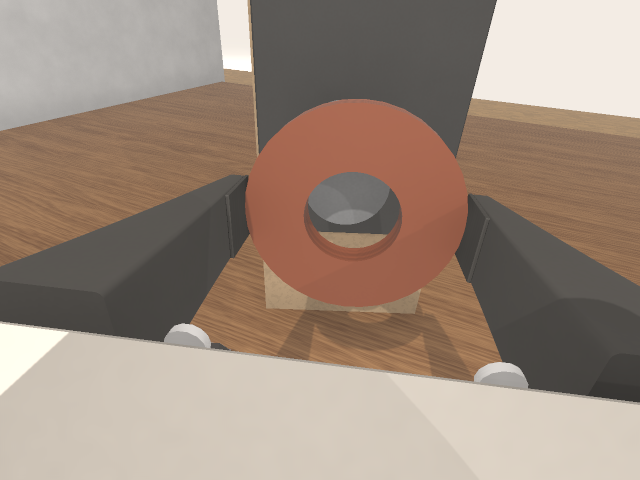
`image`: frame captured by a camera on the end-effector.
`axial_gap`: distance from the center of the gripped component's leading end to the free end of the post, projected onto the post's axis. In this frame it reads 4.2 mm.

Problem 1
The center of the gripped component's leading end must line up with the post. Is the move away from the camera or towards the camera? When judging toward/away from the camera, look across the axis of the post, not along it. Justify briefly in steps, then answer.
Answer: Leading end at [353, 208], post at [346, 187]
Gap along the axis ≈ 4.2 mm
Pushed straight on, it lands at [352, 201]
Its miss has a component of 14.4 px away from the camera
Scale that way ≈ 3.04 px/mm
Offset = 14.4 / 3.04 = 4.7 mm
=> Towards
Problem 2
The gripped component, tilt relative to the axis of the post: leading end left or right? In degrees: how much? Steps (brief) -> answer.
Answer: Leading end at [353, 208]
10 mm back along its center line: [351, 223]
If it were straight, that would be at [355, 226]
The difference has a component of 3.5 px left
At about 3.77 px/mm, that's 3.5 / 3.77 = 0.9 mm
Its tail end leans asin(0.9 / 10) = 5° that way, so its leading end points right
=> Right, 5°
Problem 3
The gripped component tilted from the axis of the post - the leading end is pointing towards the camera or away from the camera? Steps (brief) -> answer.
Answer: If it were straight, the gripped component would be seen about 28° from end-on
It's seen about 23° from end-on
Its tail end leans 28 - 23 = 5° towards the camera, so its leading end points away from the camera
=> Away
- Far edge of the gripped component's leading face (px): [363, 291]
